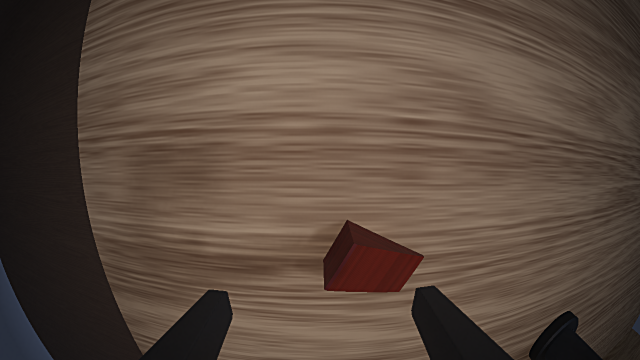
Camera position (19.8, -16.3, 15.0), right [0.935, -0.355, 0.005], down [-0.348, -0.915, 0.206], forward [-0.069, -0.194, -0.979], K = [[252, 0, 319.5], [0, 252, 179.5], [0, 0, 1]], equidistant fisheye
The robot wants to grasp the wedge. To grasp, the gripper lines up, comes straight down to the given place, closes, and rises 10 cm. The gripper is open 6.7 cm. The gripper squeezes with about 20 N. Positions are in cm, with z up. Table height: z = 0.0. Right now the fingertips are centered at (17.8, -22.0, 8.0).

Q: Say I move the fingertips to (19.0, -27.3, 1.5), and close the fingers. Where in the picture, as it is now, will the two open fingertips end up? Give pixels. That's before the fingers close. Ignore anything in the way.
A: (315, 296) and (413, 289)

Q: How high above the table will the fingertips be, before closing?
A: 1.5 cm

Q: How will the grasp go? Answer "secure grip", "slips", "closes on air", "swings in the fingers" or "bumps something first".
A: slips

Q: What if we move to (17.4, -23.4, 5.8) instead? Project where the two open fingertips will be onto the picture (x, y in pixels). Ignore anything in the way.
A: (252, 299) and (396, 296)

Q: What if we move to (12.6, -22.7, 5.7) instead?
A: (172, 302) and (294, 314)

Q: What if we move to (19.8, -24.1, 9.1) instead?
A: (302, 354) and (477, 331)

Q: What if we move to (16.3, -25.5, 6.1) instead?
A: (250, 336) and (384, 335)
